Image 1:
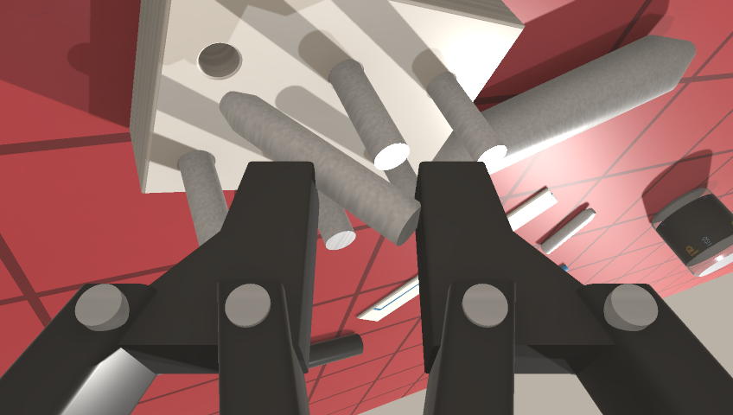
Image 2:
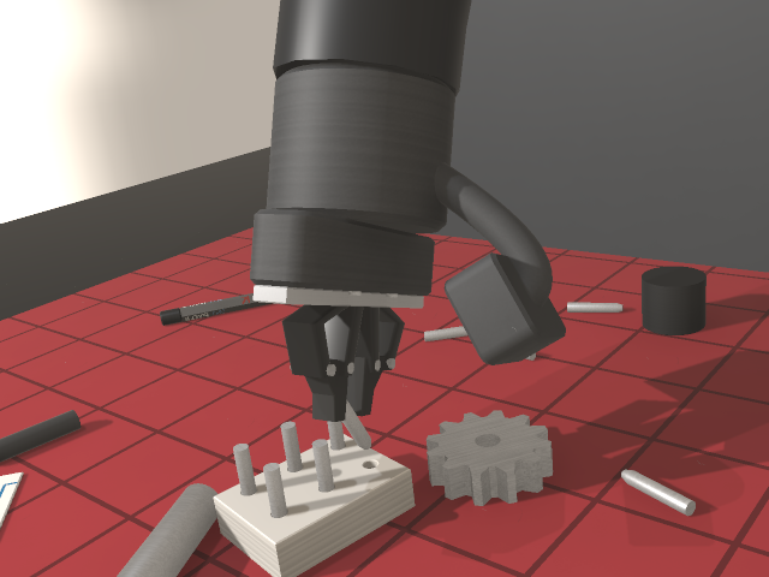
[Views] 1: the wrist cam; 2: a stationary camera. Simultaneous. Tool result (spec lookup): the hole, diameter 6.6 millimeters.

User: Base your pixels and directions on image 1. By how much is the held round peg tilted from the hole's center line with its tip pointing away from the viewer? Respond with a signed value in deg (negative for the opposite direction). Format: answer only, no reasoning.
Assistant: -2
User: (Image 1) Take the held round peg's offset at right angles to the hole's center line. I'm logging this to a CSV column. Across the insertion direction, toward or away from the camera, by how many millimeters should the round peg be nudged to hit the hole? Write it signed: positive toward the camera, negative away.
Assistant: 0.9
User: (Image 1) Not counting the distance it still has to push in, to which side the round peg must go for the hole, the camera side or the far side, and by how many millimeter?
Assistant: To the camera side, 0.9 mm.
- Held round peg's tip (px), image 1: [229, 102]
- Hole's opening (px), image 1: [219, 61]
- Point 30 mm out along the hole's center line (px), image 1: [271, 205]
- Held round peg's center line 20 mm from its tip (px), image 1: [326, 168]
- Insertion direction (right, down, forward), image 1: [-0.38, -0.77, 0.51]
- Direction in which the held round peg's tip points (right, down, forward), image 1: [-0.78, -0.54, 0.33]
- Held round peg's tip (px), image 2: [367, 445]
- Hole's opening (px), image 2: [370, 464]
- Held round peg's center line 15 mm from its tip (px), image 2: [355, 427]
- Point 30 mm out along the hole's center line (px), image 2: [362, 402]
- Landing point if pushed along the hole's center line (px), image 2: [369, 462]
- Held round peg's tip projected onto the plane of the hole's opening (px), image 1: [216, 67]
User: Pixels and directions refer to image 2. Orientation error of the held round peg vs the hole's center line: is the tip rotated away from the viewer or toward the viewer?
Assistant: Away
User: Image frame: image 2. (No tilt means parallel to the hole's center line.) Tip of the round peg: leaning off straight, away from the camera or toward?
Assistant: Away
